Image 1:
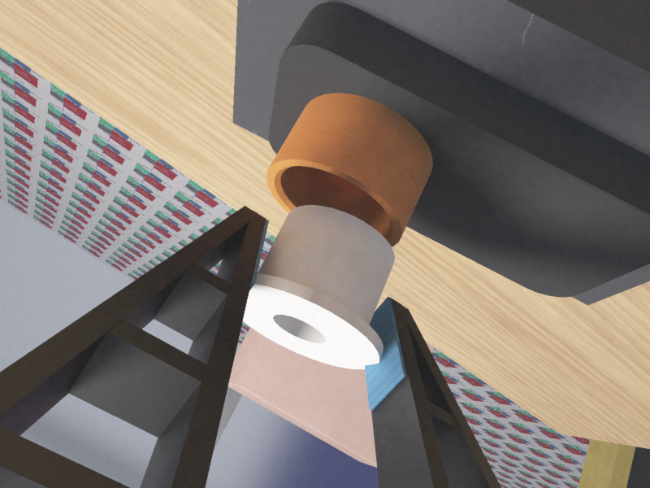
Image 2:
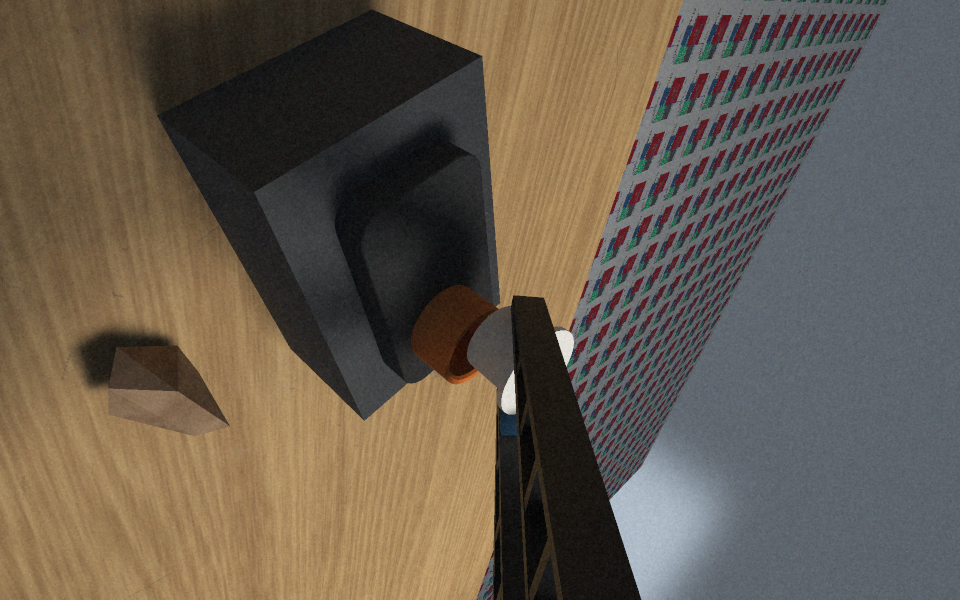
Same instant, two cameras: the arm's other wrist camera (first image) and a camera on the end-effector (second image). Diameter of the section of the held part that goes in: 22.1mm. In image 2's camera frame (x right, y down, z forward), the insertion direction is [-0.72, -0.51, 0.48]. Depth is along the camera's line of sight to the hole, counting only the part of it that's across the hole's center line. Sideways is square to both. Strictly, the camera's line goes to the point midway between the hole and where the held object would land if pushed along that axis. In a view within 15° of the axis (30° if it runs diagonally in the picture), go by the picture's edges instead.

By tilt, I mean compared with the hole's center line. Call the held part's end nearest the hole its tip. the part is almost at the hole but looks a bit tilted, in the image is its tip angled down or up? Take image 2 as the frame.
its tip is angled up.
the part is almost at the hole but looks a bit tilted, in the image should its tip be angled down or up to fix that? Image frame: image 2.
its tip should be angled down.
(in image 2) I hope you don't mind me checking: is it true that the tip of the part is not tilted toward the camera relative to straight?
Yes
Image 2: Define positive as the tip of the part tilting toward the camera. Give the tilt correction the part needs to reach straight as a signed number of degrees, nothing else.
3.2
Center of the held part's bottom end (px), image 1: [339, 241]
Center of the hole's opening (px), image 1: [332, 208]
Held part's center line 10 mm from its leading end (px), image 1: [319, 285]
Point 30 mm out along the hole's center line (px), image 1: [256, 353]
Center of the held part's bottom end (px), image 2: [494, 336]
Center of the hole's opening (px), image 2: [477, 347]
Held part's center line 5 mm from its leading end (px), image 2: [505, 345]
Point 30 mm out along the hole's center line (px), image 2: [551, 404]
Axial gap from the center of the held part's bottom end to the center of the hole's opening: 3.3 mm
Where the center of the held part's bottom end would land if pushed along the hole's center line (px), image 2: [486, 330]
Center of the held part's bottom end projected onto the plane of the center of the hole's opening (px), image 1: [346, 227]
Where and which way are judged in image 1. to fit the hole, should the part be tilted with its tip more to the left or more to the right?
right
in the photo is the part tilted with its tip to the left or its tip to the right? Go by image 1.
left
